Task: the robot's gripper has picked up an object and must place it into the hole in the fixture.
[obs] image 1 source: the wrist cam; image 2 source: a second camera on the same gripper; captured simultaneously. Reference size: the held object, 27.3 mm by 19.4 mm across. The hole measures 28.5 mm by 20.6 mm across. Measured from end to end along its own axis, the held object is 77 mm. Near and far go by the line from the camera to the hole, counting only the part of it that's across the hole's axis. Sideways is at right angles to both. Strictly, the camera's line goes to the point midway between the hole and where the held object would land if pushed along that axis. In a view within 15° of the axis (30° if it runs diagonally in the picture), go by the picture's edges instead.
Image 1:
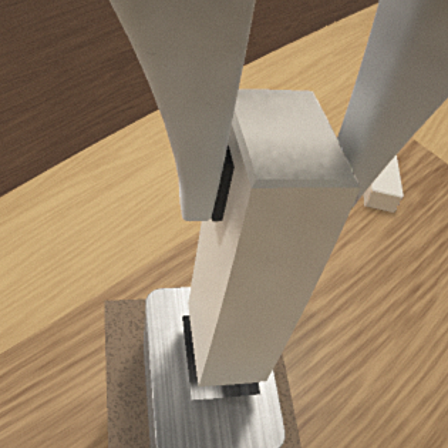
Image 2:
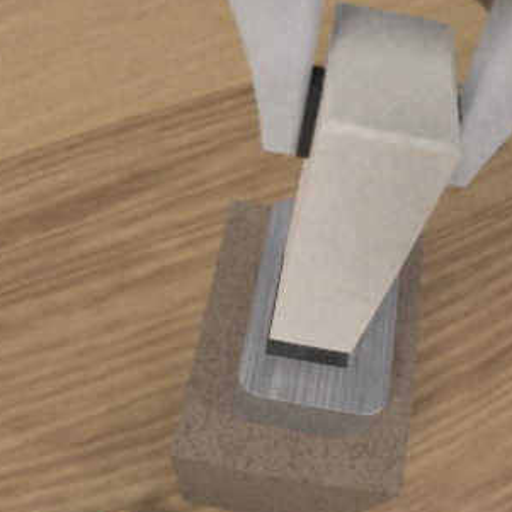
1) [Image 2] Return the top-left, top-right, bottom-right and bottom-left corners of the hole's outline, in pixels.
[283, 253], [359, 267], [347, 368], [264, 353]

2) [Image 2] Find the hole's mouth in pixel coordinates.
[314, 309]

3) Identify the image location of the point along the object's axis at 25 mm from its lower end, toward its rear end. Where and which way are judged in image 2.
[335, 245]

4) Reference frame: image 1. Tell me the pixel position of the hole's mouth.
[220, 354]

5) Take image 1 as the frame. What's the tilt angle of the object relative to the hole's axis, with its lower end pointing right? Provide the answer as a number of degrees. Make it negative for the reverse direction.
0.0

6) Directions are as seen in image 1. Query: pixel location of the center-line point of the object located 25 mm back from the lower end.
[241, 294]

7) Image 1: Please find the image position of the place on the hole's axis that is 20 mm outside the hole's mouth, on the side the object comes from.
[231, 319]

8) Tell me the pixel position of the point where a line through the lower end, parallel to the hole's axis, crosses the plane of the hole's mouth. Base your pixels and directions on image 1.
[221, 354]

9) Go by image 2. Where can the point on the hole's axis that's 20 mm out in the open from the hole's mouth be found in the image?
[328, 273]

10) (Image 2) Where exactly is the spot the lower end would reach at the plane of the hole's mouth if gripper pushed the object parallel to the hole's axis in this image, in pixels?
[312, 308]

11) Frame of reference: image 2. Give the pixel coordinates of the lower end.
[317, 295]

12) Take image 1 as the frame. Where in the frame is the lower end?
[225, 342]

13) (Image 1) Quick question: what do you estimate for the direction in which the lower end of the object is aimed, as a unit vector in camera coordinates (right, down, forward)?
[0.00, 0.63, 0.77]

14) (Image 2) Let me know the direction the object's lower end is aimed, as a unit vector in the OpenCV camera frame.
[0.01, 0.55, 0.84]

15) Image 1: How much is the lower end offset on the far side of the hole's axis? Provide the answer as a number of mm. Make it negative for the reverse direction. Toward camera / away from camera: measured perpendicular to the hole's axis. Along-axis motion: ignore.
0.0

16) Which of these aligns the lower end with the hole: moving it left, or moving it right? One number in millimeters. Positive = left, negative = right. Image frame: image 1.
+0.5

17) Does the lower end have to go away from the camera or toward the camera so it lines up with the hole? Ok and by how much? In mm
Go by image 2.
0.1 mm toward
